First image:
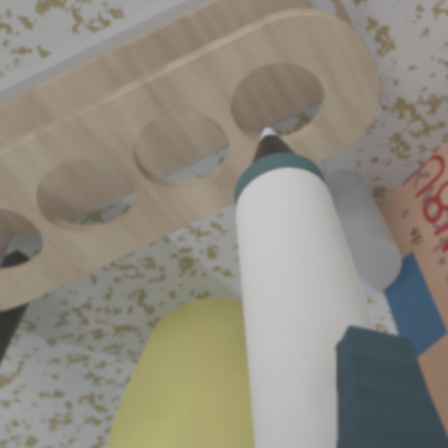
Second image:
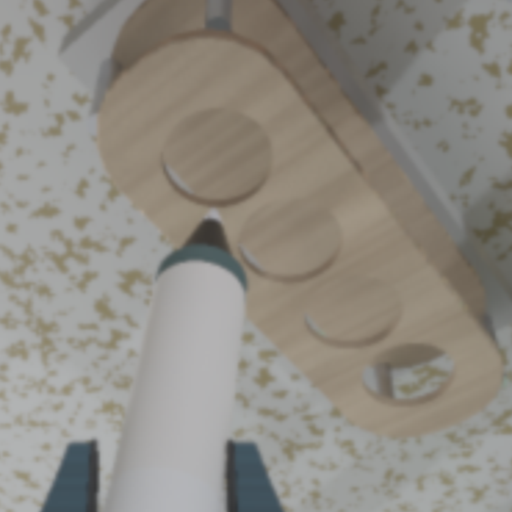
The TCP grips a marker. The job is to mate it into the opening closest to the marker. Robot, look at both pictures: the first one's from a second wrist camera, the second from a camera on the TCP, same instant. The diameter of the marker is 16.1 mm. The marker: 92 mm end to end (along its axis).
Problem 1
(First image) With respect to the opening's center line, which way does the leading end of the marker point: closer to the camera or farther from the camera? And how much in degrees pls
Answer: 4° farther

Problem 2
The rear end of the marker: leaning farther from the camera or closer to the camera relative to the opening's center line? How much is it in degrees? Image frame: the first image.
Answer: 4° closer

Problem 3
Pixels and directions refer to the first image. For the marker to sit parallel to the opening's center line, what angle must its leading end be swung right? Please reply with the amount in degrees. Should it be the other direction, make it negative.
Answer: 1

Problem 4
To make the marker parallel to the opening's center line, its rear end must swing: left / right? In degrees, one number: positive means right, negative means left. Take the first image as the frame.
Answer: -1

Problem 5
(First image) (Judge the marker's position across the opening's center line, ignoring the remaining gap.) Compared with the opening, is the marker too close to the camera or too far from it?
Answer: Too close

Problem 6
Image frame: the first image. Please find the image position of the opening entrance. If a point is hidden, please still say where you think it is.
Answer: [278, 104]

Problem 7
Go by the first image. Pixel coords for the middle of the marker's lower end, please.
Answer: [267, 131]

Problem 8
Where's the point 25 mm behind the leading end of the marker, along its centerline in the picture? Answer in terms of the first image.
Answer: [283, 208]

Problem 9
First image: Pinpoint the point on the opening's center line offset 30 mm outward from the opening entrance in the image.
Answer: [297, 192]

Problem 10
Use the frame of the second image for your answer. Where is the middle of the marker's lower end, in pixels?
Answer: [213, 212]

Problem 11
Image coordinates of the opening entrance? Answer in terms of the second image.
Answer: [217, 160]

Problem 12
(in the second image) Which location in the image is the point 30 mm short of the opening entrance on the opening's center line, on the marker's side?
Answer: [212, 255]

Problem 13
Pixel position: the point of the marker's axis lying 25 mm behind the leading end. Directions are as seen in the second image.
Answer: [198, 298]

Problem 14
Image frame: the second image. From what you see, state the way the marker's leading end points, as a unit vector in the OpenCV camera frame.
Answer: [0.14, -0.75, 0.65]

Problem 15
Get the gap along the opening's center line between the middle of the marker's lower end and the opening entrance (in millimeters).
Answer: 11.7

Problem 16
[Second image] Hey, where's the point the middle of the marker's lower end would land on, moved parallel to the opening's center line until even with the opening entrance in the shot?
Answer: [215, 177]

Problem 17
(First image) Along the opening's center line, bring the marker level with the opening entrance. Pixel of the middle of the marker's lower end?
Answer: [262, 101]

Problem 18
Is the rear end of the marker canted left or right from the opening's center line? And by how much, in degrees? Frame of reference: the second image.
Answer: 4° left

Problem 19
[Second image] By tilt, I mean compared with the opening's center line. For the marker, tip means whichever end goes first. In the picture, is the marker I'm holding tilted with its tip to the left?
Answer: No
